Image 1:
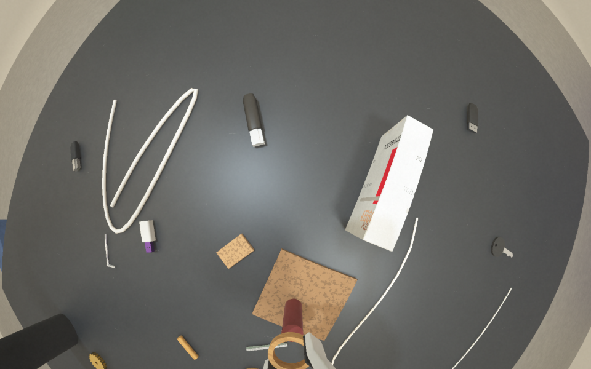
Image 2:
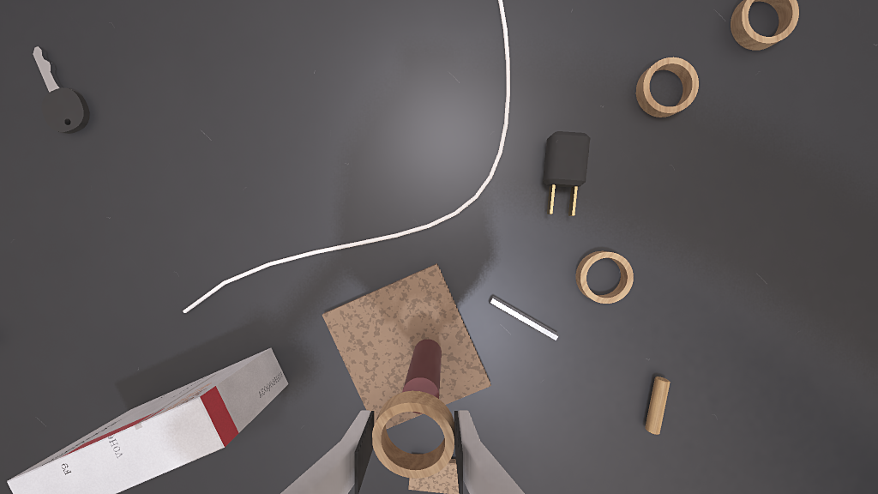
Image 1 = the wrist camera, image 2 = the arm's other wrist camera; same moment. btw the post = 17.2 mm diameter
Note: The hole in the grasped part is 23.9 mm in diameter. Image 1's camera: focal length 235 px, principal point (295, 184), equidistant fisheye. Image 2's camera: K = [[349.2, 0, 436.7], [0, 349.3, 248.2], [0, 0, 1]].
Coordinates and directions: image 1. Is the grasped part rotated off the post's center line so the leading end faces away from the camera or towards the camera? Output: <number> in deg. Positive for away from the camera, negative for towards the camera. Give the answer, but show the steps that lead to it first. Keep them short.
If it were straight, the grasped part would be seen about 36° from end-on
It's seen about 31° from end-on
Its back end leans 36 - 31 = 5° towards the camera, so its leading end points away from the camera
=> 5

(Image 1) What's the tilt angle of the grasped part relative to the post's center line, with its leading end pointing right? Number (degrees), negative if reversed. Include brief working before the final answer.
Leading end at (291, 350)
10 mm back along its center line: (290, 357)
If it were straight, that would be at (290, 358)
The difference has a component of 0.5 px left
At about 1.52 px/mm, that's 0.5 / 1.52 = 0.3 mm
Its back end leans asin(0.3 / 10) = 2° that way, so its leading end points right
=> 2

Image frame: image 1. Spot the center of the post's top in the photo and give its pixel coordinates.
(292, 333)

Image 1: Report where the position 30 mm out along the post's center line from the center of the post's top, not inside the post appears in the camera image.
(291, 354)

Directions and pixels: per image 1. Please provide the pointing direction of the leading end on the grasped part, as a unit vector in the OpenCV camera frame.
[0.03, 0.17, 0.98]

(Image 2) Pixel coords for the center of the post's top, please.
(420, 395)

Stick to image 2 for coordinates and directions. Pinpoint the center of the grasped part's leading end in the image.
(415, 426)

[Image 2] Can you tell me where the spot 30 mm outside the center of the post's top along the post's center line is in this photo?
(414, 434)

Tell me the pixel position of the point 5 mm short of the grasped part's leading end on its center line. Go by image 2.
(414, 435)

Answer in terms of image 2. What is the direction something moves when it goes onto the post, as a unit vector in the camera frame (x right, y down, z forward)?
[0.03, -0.07, 1.00]

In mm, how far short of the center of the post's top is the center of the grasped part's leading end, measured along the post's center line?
24.3 mm

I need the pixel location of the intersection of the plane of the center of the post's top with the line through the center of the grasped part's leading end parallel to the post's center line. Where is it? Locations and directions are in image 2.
(420, 396)

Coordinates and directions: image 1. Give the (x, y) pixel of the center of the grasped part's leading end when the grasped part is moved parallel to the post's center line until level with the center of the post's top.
(291, 333)

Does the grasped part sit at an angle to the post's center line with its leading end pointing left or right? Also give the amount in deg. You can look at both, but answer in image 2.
Right, 2 degrees
